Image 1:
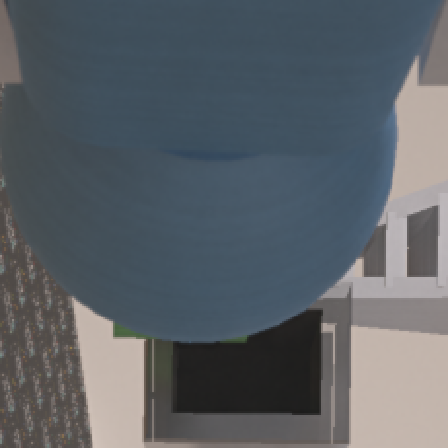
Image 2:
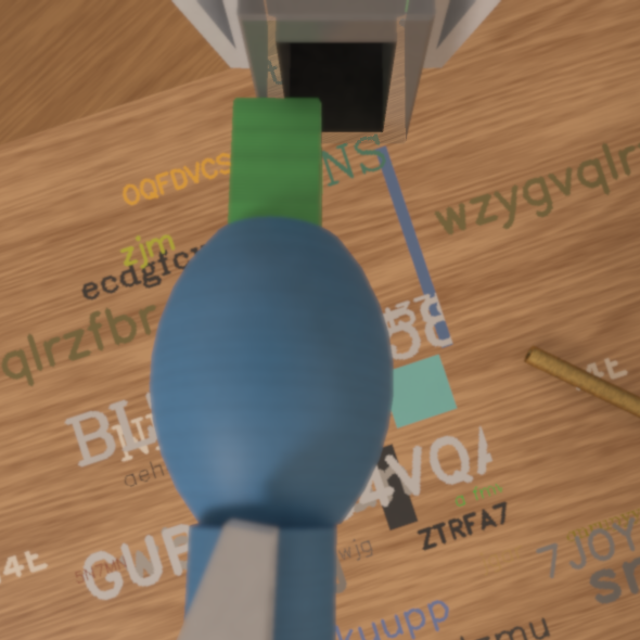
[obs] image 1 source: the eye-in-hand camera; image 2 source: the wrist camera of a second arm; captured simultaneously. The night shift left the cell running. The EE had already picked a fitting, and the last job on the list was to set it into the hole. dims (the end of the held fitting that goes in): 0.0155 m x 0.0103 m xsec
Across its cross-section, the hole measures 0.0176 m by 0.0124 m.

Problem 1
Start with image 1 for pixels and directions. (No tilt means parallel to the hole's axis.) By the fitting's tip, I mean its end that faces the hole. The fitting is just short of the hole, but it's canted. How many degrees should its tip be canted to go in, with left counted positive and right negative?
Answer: -4°
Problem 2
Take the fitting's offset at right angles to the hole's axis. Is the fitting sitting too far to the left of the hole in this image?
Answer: Yes
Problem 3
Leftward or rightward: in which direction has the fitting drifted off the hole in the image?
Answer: Leftward
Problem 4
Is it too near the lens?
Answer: No
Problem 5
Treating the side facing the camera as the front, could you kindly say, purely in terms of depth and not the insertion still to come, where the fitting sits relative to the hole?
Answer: Behind it
